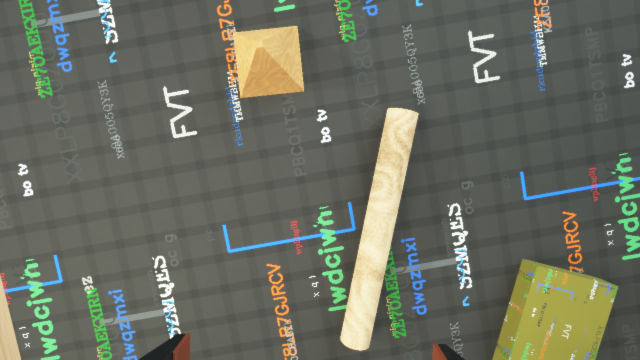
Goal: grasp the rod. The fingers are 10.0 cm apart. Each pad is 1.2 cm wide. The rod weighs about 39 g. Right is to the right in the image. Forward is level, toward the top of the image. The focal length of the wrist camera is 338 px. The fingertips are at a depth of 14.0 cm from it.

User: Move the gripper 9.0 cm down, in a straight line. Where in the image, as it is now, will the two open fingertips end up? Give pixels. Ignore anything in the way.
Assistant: (240, 272) and (388, 279)

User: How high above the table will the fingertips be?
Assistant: 3.0 cm

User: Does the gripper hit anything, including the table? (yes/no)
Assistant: no

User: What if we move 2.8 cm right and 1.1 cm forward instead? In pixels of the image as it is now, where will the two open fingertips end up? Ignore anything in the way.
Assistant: (258, 319) and (500, 329)

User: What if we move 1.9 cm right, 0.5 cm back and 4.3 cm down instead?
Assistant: (256, 310) and (440, 318)

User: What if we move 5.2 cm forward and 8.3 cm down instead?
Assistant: (237, 198) and (391, 205)

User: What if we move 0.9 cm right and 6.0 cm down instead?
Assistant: (244, 290) and (413, 297)
